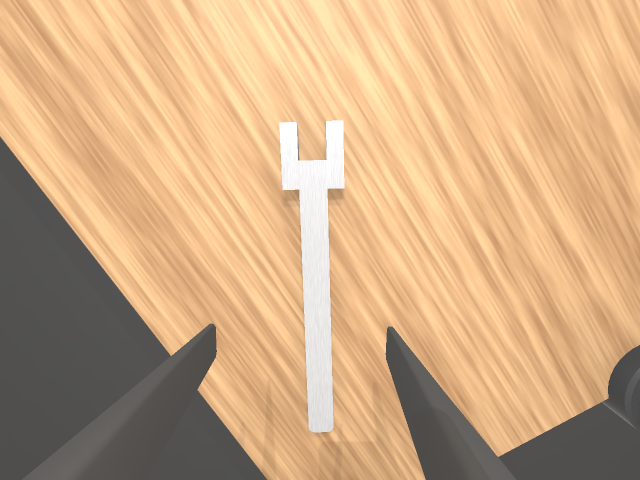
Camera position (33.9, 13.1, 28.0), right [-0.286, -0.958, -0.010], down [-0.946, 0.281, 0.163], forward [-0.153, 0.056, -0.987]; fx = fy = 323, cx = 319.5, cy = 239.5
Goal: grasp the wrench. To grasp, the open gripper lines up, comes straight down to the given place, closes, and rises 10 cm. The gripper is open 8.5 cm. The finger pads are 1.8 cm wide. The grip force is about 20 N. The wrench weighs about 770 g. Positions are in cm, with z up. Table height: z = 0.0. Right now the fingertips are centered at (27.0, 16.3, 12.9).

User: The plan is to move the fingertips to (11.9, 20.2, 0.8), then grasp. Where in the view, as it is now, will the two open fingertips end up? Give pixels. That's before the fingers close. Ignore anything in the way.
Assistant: (272, 433) and (361, 435)

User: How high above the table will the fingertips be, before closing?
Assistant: 0.8 cm

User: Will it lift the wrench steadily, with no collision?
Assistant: No.

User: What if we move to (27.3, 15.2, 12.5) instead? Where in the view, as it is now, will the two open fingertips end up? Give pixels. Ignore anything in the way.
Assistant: (236, 322) and (402, 325)

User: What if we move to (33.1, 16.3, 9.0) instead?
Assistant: (203, 215) and (347, 217)
